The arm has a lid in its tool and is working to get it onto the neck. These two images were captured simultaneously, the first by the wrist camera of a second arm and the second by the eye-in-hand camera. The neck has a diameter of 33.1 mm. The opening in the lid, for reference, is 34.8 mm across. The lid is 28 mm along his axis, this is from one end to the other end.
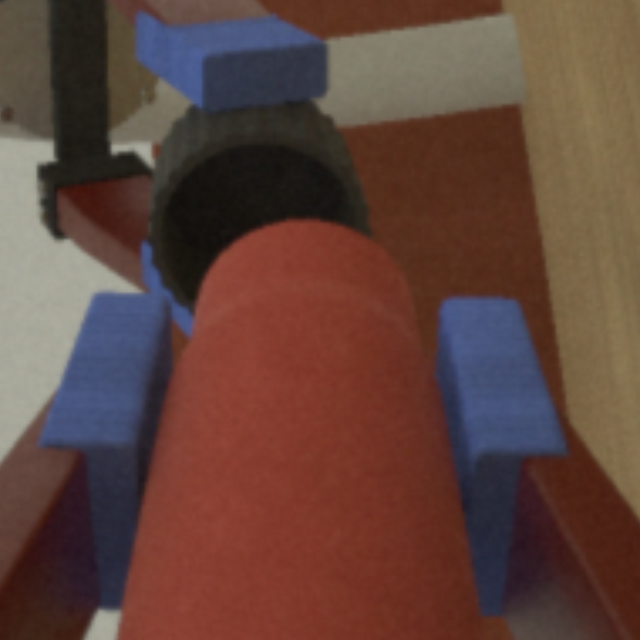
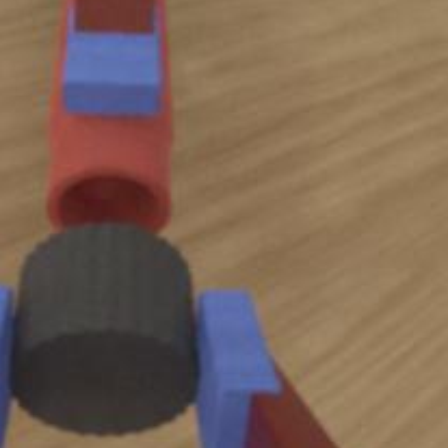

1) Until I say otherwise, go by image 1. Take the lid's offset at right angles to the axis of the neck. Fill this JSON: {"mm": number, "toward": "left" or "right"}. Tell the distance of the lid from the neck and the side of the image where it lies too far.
{"mm": 8, "toward": "left"}
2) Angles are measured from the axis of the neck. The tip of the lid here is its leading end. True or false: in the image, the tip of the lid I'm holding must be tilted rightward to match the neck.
False
